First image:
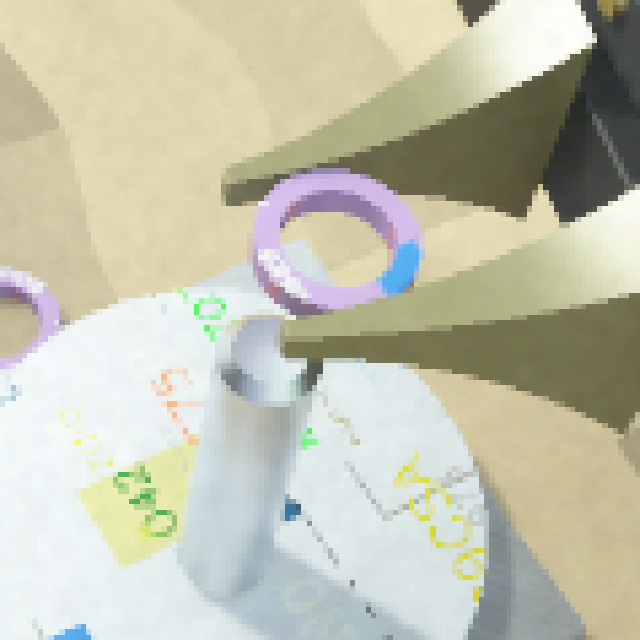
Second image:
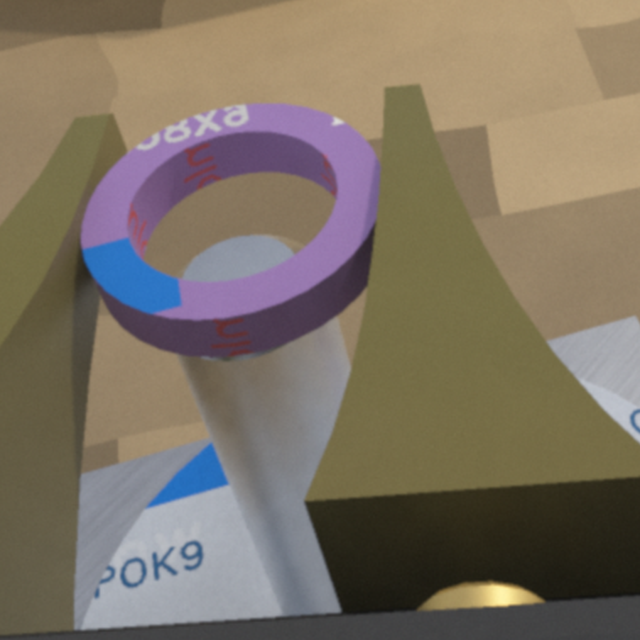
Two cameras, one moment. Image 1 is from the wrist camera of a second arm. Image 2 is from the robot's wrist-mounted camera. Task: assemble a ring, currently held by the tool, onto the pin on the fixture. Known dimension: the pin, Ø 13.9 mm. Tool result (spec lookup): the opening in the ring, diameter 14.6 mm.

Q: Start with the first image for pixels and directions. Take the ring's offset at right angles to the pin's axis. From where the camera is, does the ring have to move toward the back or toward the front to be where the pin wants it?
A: front

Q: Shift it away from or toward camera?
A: Toward

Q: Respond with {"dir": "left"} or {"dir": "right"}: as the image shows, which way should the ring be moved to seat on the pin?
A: {"dir": "left"}

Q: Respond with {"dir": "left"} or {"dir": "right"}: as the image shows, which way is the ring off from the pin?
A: {"dir": "right"}

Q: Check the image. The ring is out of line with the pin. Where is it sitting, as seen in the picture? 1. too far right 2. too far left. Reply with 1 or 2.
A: 1
